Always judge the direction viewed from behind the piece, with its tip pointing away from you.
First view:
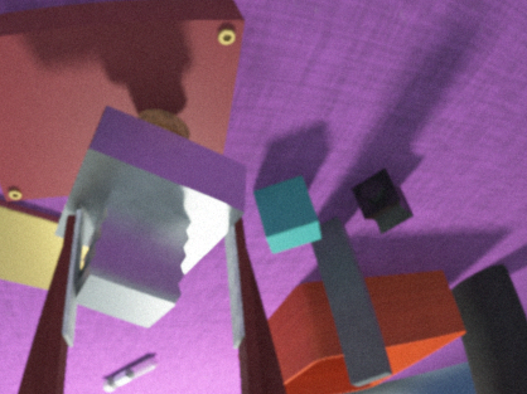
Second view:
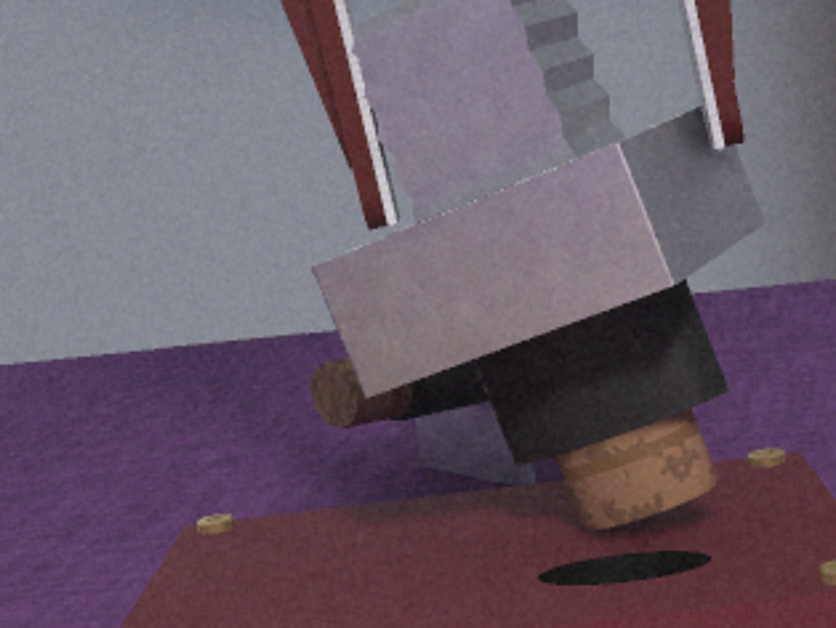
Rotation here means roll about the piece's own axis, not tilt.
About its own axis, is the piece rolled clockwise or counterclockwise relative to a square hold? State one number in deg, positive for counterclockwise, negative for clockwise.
-22
